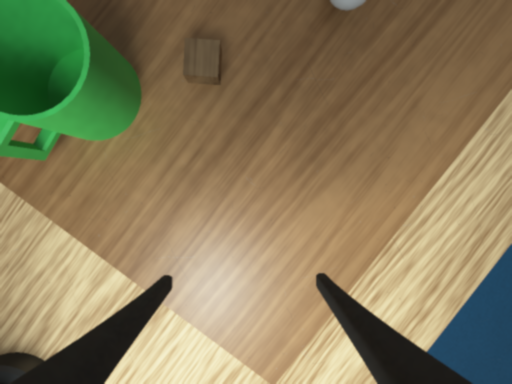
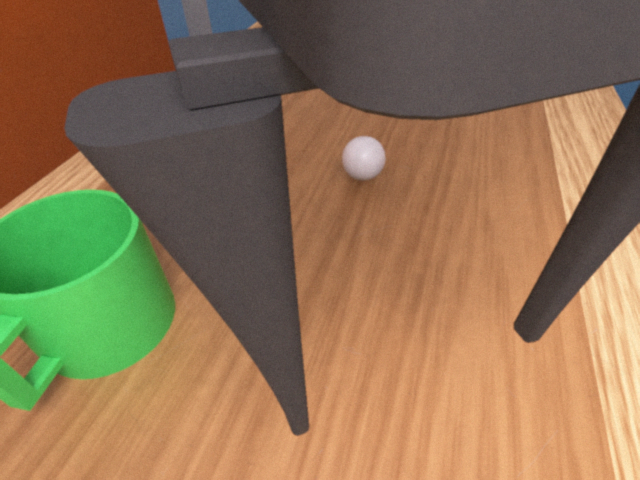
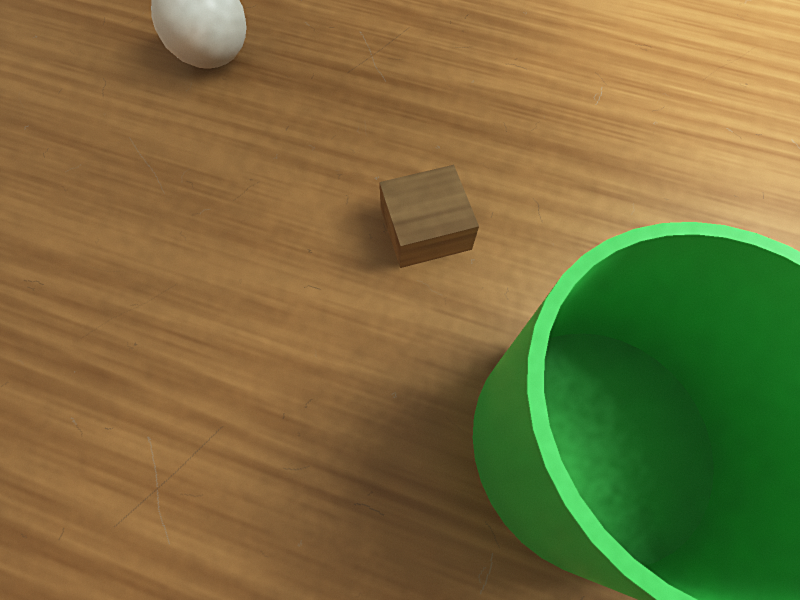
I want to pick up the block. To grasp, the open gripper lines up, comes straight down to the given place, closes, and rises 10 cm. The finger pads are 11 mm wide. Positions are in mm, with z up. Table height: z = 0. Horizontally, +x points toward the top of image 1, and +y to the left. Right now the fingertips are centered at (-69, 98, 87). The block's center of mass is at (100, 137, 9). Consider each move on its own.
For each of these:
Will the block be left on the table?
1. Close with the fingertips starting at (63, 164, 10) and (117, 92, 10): Yes.
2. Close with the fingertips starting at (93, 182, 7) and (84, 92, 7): No.
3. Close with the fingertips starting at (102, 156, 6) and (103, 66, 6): No.
